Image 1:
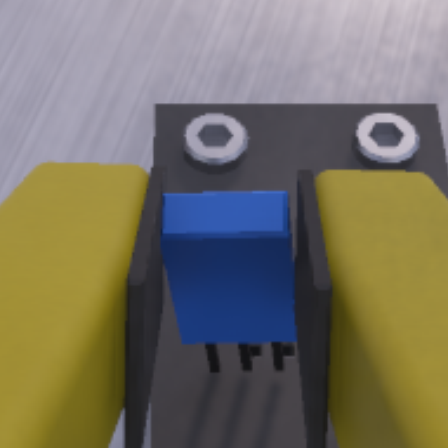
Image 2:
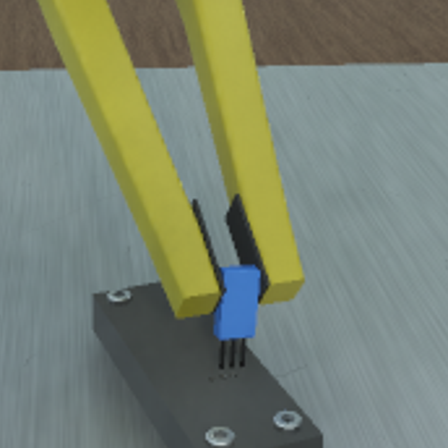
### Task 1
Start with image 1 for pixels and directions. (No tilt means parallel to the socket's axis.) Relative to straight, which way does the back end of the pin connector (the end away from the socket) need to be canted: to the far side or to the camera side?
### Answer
Far side

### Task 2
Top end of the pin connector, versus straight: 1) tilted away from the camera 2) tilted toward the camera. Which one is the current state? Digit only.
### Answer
2

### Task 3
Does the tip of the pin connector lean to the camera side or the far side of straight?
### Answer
It leans to the far side, by 8.4°.

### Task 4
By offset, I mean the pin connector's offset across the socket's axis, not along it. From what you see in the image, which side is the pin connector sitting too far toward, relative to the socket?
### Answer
The left

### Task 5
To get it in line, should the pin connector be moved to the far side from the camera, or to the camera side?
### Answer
To the far side from the camera, 2.3 mm.

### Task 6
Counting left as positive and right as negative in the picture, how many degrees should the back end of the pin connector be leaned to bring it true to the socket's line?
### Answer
-5.1°

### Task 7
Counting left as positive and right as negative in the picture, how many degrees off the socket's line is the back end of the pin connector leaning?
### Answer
5.1°
